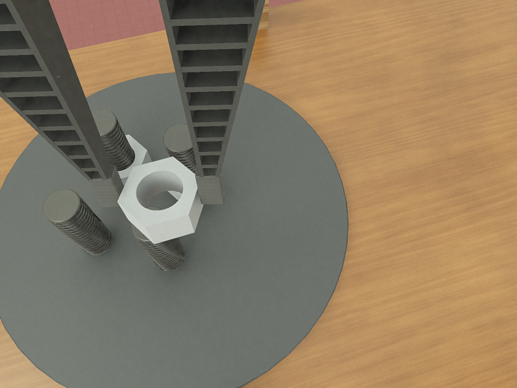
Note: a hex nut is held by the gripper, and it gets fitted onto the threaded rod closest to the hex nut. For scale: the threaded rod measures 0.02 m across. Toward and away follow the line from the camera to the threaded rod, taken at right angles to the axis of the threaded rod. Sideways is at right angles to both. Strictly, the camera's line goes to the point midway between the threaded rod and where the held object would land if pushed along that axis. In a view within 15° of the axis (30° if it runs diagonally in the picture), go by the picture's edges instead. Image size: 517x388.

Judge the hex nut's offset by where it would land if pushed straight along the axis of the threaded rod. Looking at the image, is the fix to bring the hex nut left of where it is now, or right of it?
The fix is to bring it left.

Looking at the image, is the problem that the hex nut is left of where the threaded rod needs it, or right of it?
It's right of it.

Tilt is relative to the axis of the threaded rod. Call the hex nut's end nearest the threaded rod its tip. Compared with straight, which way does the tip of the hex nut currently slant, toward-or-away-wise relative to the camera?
Toward the camera

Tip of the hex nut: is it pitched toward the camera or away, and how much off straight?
Toward, 5.6°

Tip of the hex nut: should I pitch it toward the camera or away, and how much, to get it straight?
Away, 5.6°

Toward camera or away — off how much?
7 mm toward the camera.
